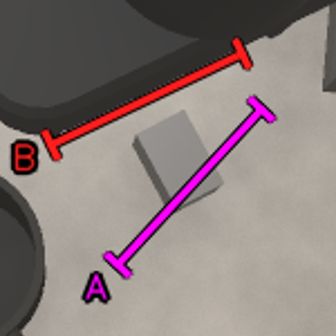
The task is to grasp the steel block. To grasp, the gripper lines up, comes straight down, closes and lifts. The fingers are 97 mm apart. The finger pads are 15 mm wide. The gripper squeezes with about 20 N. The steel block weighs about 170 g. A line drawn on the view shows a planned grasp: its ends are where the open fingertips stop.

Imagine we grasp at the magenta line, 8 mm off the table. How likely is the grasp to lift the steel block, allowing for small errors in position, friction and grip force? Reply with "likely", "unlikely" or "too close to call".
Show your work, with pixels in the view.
Open fingertips: (117, 264) and (261, 109)
Way in: clear.
The fingers overlap it by 17 mm from their tips.
Width at the pads: 28 mm
Once gripped, the pads press on it about 5° from head-on.
Weight: about 170 g
Center of mass: (176, 163), 12 mm horizontally from the middle of where it's gripped
The pads can hold that.
Answer: likely
